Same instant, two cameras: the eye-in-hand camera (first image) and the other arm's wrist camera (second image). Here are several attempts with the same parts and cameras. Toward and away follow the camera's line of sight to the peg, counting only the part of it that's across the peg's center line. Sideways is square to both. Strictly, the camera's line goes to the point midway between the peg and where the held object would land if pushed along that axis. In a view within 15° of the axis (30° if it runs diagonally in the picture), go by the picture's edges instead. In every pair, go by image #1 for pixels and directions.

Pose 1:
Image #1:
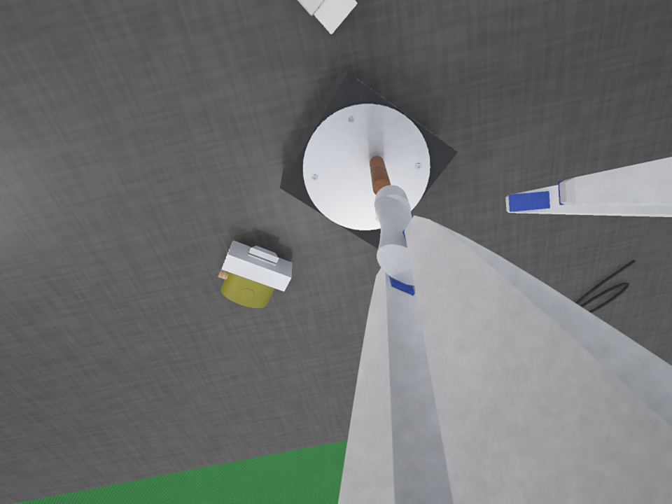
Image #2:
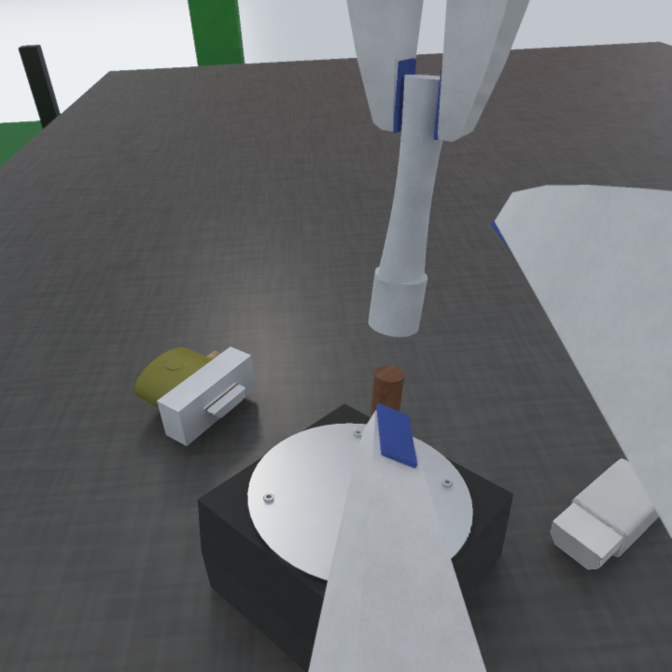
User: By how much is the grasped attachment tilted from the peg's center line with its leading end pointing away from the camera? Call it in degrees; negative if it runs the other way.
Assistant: 2
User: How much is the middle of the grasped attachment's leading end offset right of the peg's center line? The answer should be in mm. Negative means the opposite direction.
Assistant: 2.8
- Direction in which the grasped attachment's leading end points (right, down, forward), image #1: [0.08, -0.41, 0.91]

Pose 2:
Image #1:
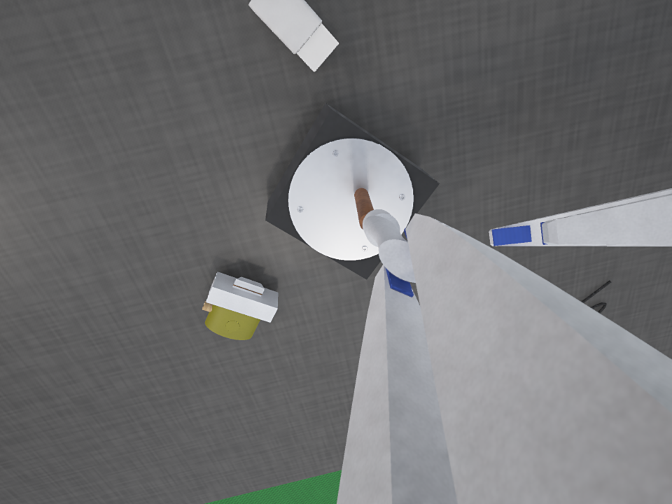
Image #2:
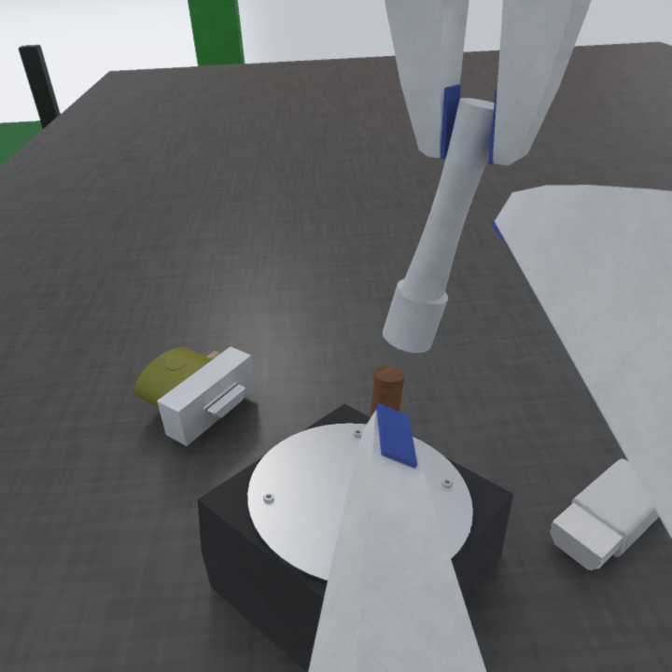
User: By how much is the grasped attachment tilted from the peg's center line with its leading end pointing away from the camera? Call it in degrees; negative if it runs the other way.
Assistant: 9
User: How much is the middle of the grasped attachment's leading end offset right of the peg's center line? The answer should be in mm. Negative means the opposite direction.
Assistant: 4.4
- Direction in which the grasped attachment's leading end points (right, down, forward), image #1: [-0.01, -0.23, 0.97]

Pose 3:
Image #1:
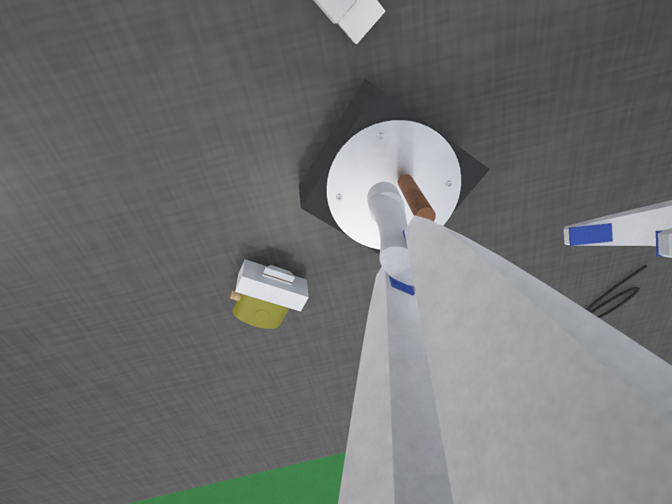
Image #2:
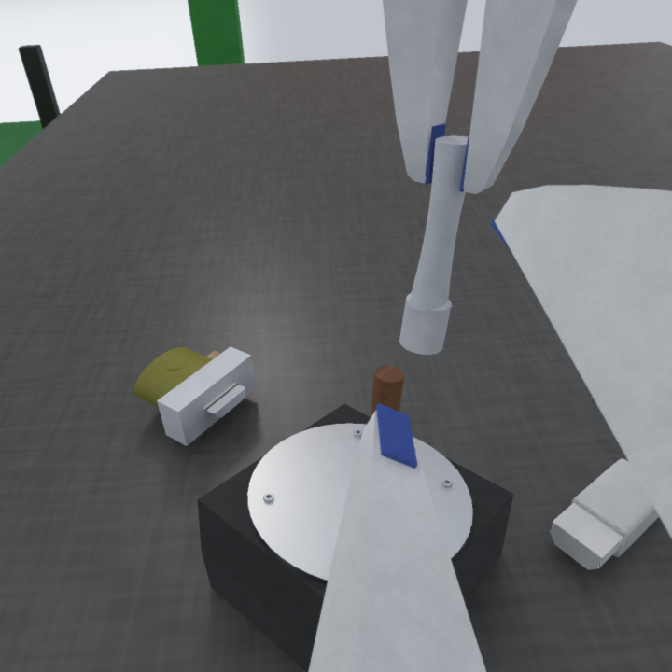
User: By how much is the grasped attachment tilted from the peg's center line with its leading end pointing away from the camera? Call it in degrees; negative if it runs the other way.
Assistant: 2
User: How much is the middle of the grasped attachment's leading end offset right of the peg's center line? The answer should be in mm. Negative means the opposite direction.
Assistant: -14.2
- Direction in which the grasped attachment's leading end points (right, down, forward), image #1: [0.01, -0.43, 0.90]

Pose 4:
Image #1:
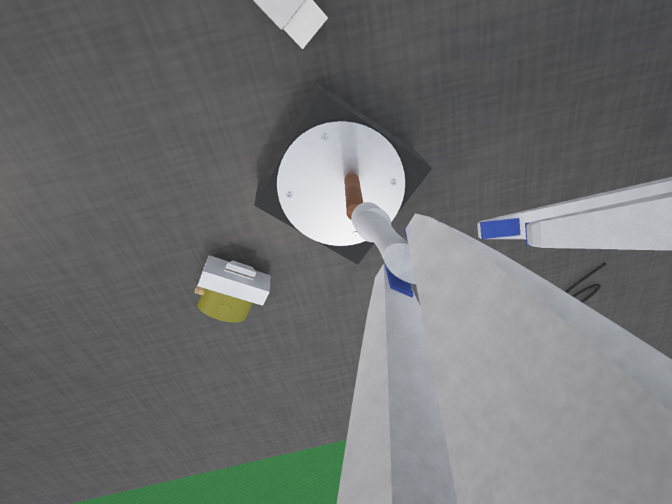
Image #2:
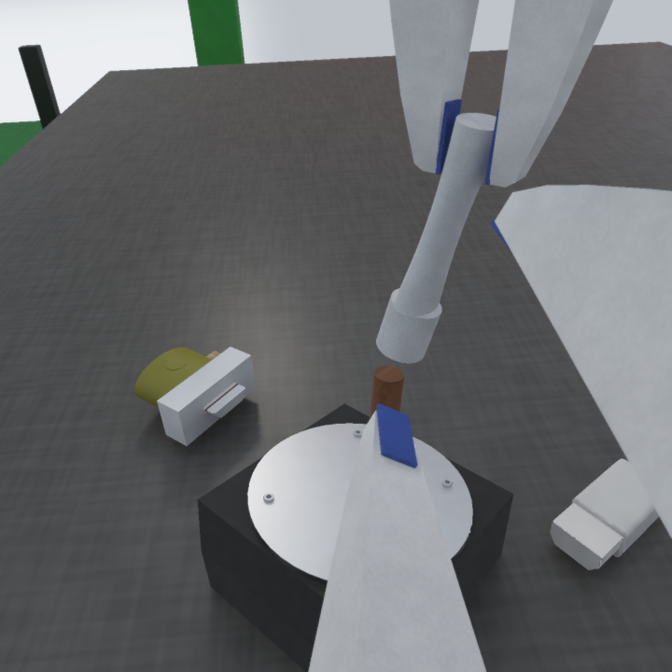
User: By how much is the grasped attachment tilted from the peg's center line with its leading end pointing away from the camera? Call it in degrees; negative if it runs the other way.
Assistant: 9
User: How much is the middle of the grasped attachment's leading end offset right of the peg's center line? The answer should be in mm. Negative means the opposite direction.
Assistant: 5.2
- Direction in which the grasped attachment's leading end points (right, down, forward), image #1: [-0.11, -0.29, 0.95]

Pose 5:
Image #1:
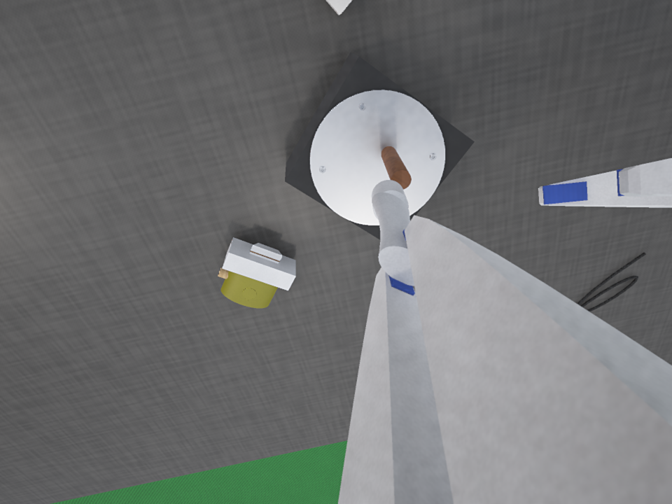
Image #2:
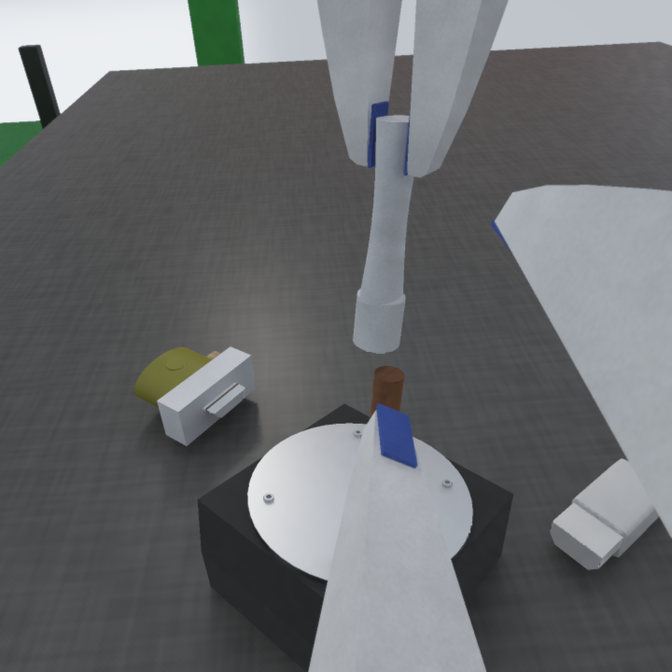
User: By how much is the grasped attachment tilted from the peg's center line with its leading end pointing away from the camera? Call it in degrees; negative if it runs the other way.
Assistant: 1
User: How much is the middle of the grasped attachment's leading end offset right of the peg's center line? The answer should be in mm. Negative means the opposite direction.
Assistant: -8.6
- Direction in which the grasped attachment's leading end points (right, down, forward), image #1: [0.05, -0.44, 0.90]

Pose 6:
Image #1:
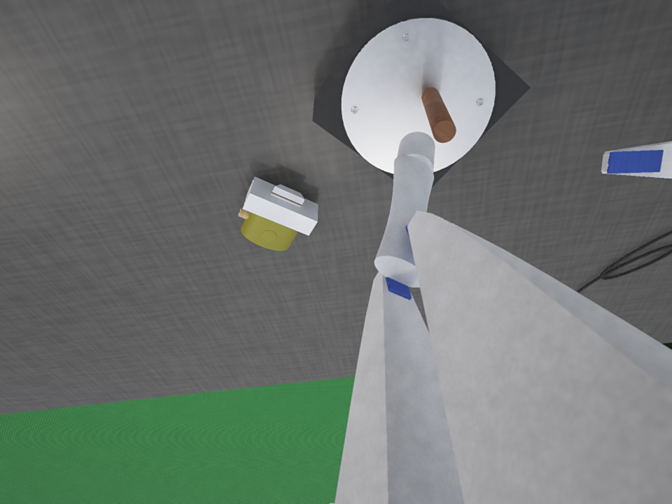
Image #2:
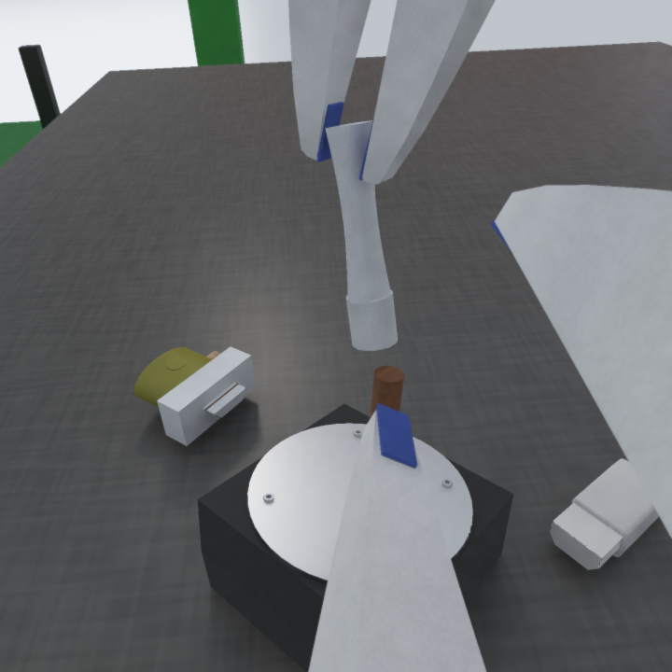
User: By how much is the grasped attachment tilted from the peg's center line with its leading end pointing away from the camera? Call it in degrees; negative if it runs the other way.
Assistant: -8
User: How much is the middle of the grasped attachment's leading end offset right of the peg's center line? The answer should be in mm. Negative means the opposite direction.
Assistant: -12.6
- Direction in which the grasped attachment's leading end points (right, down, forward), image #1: [0.21, -0.73, 0.65]
